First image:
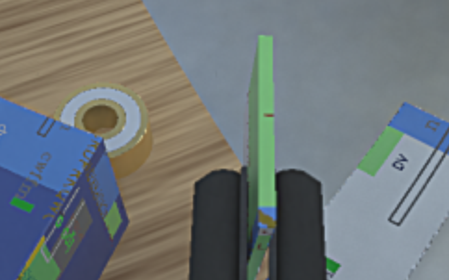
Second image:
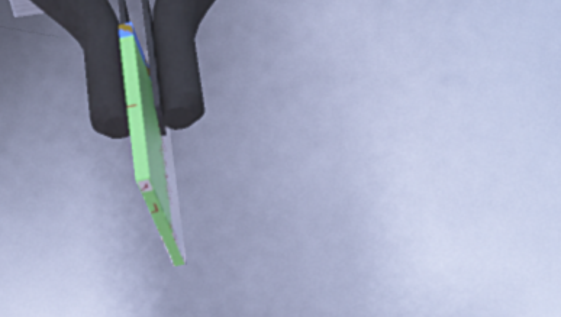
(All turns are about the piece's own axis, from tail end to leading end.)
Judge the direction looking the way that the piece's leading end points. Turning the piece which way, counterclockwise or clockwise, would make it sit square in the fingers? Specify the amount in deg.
counterclockwise, 6 degrees
